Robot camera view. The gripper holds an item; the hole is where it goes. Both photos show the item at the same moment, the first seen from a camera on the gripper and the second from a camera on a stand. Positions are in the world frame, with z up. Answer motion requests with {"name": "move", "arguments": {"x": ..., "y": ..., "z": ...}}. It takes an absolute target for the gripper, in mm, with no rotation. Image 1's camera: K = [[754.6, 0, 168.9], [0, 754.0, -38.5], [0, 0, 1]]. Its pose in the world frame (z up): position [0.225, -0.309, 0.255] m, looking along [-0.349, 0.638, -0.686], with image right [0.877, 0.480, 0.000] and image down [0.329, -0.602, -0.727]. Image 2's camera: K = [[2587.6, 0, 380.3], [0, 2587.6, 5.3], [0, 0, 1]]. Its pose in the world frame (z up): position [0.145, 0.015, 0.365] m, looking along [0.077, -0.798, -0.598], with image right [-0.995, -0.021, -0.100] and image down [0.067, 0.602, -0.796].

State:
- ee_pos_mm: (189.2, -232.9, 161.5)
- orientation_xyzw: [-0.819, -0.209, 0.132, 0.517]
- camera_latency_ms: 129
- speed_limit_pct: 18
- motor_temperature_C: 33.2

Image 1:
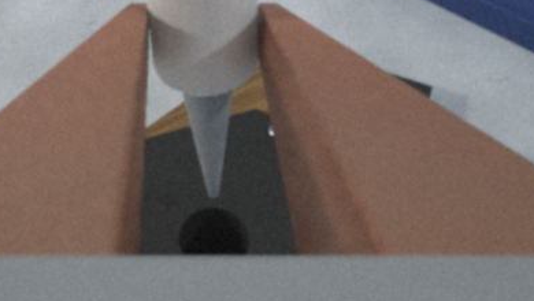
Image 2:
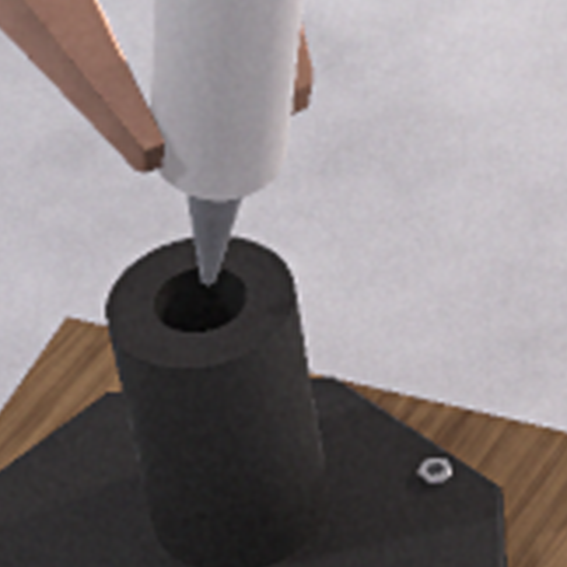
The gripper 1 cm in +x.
{"name": "move", "arguments": {"x": 199.2, "y": -232.9, "z": 161.5}}
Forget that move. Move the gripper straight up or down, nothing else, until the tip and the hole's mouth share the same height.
{"name": "move", "arguments": {"x": 189.2, "y": -232.9, "z": 153.6}}
